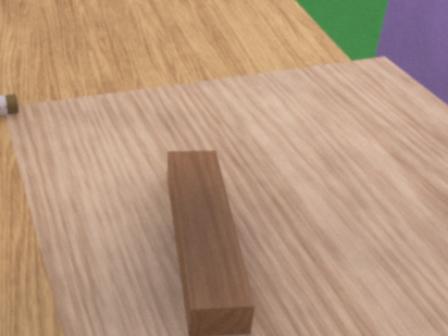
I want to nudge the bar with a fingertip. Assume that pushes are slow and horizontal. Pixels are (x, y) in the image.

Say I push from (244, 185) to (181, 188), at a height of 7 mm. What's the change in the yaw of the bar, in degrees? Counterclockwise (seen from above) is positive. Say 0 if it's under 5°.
25
